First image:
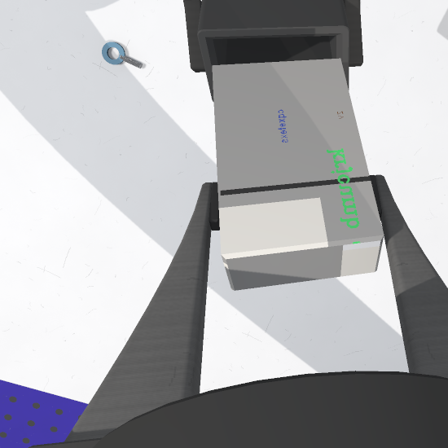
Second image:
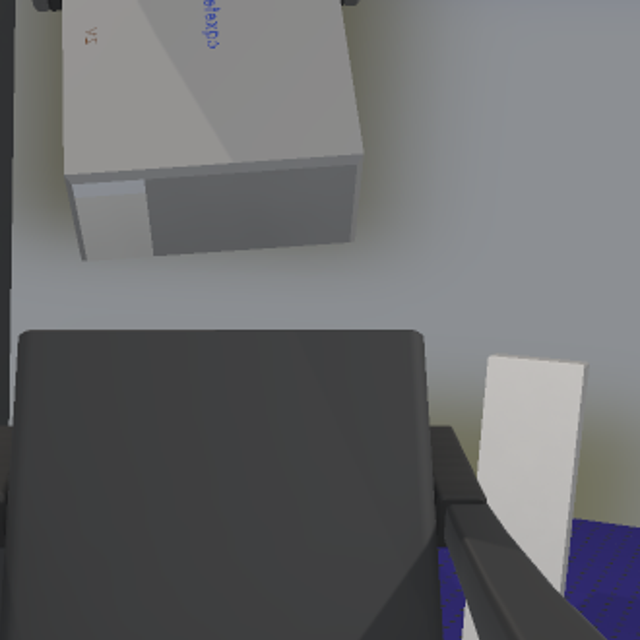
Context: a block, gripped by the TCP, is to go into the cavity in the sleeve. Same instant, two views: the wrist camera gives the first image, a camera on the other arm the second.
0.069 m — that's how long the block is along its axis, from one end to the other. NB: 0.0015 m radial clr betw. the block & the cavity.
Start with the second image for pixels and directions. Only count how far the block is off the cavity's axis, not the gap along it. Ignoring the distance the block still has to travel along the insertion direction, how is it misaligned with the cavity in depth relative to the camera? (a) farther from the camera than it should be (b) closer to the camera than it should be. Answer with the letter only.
b
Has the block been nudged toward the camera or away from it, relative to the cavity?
Toward it
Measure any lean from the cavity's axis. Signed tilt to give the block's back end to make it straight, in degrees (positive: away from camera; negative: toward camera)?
-7°
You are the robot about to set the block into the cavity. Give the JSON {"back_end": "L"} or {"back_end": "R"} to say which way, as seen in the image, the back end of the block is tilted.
{"back_end": "L"}
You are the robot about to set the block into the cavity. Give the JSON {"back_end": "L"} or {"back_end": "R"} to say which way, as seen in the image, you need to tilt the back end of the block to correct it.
{"back_end": "R"}
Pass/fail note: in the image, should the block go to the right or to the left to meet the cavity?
To the right
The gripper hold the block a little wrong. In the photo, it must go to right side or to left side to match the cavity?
Right side
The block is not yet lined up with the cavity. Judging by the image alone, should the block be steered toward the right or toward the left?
Toward the right
